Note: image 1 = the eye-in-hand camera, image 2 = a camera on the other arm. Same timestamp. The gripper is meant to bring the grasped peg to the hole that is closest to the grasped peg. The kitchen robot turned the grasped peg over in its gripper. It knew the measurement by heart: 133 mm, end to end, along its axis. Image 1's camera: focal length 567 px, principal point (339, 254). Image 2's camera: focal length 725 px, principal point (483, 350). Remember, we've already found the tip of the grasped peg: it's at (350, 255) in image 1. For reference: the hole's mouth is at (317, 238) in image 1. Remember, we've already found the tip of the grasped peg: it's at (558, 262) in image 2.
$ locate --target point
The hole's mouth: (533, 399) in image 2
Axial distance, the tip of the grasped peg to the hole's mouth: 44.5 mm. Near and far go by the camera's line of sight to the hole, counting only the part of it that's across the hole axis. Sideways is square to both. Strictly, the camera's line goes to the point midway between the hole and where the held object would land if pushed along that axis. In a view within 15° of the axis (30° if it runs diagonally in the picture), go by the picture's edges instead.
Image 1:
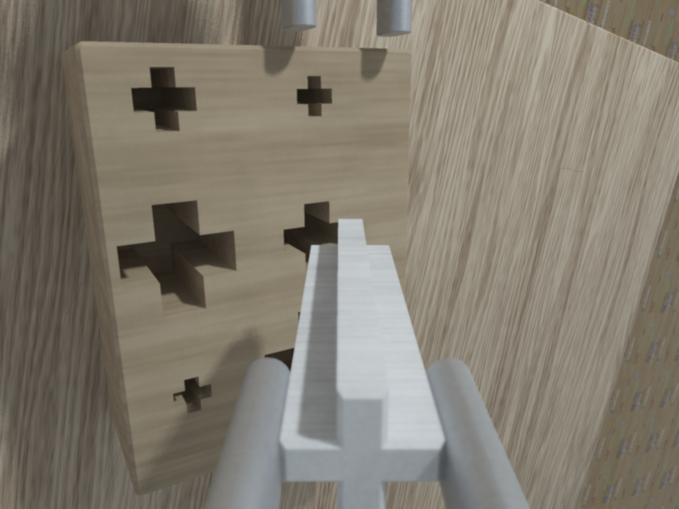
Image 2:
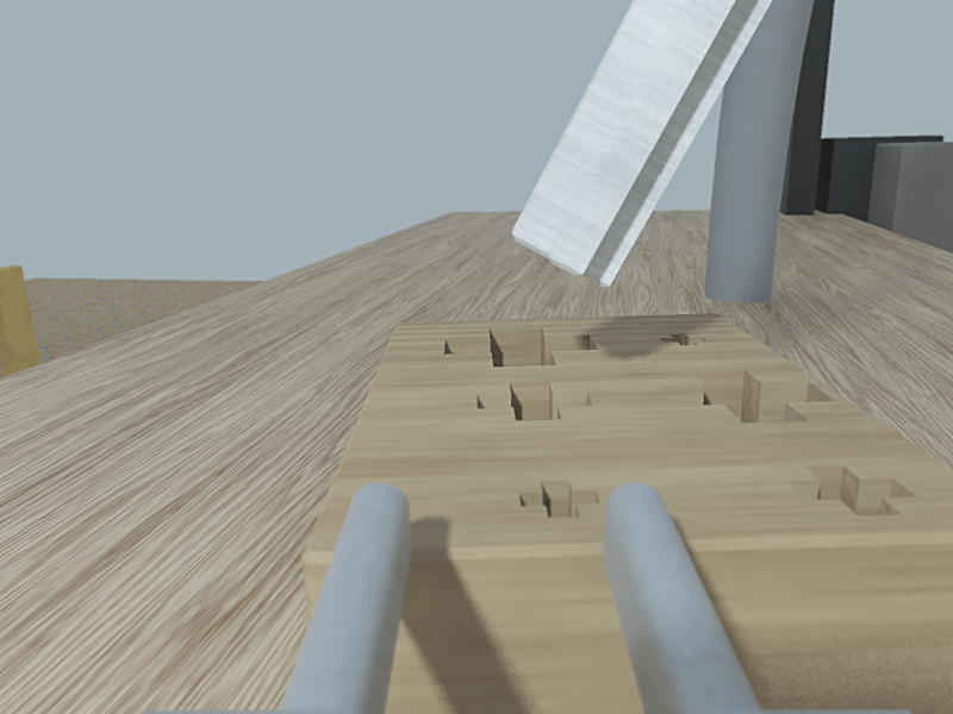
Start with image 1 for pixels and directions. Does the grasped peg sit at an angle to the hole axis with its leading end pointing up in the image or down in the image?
Up

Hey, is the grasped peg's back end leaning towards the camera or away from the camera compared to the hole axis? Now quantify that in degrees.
25° towards

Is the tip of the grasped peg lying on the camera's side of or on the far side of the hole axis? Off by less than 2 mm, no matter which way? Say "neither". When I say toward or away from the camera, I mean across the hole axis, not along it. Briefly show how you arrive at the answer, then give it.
Image 1: leading end at (350, 255), hole at (317, 238)
Image 2: leading end at (558, 262), hole at (533, 399)
Let g be the gap along the axis, d the offset away from image 1's camera, and s the offset downward in image 1
s ≈ 0.2 mm
In image 1 it looks 15.4 mm out along the axis: 0.51 g + 0.86 d = 15.4
In image 2 it looks 40.8 mm out along the axis: 0.94 g + 0.15 d + 0.3 s = 40.8
Solving: g = 44.7 mm, d = -8.6 mm
So: Camera's side

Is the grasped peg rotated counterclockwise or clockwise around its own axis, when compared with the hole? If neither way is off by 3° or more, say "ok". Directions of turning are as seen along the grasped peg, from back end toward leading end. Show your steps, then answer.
Across its leading end, its midline runs from (314, 255) to (385, 255)
Matched to the hole, that would run from (314, 255) to (385, 255)
So it's rolled about 0°
So: ok
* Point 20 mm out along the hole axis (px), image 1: (337, 248)
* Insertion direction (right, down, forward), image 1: [-0.48, -0.25, 0.84]
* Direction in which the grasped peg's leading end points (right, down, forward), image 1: [0.00, -0.30, 0.95]
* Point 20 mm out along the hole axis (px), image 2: (533, 339)
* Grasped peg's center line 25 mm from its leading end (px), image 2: (599, 185)
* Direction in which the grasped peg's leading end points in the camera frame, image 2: [-0.46, 0.86, 0.22]
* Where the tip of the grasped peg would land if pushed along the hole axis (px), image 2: (557, 403)
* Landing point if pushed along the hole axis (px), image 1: (304, 232)

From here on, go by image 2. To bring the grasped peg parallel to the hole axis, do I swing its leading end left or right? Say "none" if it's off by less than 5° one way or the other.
Right

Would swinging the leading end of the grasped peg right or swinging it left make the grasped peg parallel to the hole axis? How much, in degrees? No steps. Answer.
29° right
